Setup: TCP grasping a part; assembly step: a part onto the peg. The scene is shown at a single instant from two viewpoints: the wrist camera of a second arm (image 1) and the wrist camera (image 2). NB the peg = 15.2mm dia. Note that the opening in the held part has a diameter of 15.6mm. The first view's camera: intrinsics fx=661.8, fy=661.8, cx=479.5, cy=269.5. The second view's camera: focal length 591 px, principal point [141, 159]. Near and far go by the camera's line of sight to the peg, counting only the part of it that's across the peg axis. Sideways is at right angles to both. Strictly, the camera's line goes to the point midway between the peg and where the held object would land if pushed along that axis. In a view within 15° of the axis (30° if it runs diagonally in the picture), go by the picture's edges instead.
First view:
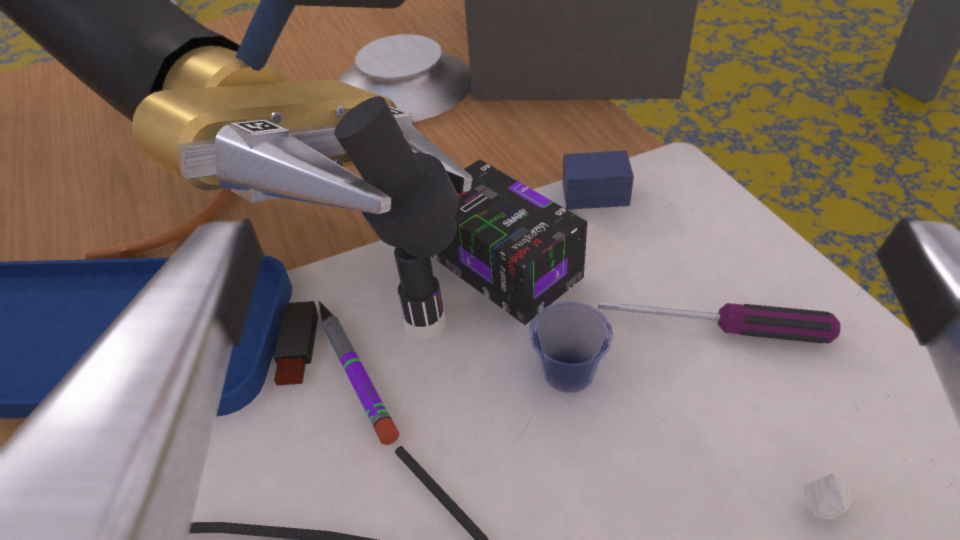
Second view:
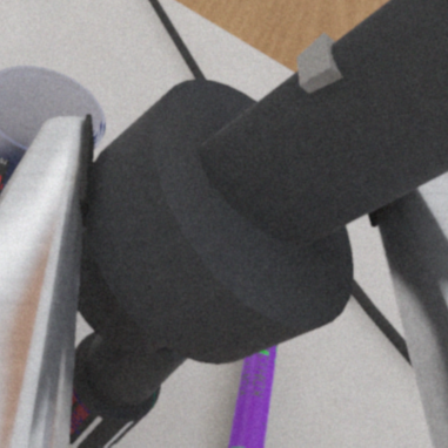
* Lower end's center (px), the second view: [127, 277]
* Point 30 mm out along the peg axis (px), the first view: [400, 195]
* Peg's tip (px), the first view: [411, 249]
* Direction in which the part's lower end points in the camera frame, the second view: [-0.60, 0.50, 0.62]
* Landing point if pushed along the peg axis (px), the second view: [118, 289]
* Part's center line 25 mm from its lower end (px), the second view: [231, 211]
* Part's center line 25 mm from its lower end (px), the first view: [407, 196]
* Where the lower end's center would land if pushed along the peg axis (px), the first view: [430, 241]

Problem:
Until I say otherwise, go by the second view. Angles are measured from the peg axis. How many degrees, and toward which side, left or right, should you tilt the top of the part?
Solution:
15 degrees, left
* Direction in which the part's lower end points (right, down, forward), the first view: [0.30, 0.56, 0.77]
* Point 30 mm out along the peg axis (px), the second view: [253, 213]
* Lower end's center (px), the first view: [429, 234]
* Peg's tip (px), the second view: [166, 315]
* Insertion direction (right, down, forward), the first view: [0.06, 0.69, 0.72]

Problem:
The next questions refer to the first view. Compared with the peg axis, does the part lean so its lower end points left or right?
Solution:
Right

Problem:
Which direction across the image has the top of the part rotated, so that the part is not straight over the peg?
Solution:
Left

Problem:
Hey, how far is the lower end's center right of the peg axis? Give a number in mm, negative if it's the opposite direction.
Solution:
8.9
